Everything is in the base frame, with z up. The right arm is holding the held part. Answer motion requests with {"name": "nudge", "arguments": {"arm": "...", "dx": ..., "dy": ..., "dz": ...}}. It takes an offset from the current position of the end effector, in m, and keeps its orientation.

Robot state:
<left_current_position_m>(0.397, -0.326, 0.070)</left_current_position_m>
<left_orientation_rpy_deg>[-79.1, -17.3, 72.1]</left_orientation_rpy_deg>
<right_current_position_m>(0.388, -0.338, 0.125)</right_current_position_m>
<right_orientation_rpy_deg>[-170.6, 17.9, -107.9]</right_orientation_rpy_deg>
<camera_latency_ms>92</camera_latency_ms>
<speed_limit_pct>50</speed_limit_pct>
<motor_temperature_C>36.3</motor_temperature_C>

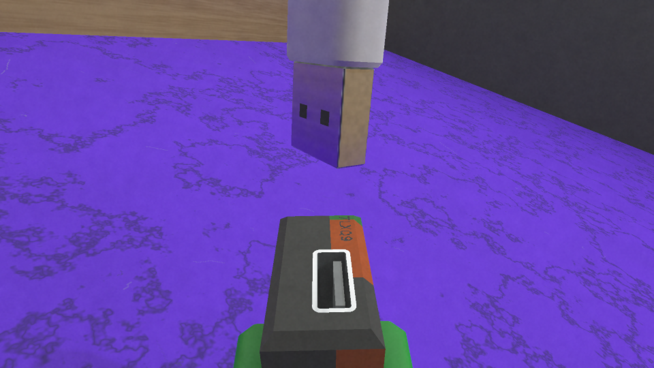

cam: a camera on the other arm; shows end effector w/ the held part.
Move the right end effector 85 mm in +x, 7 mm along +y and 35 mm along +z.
{"name": "nudge", "arguments": {"arm": "right", "dx": 0.085, "dy": 0.007, "dz": 0.035}}
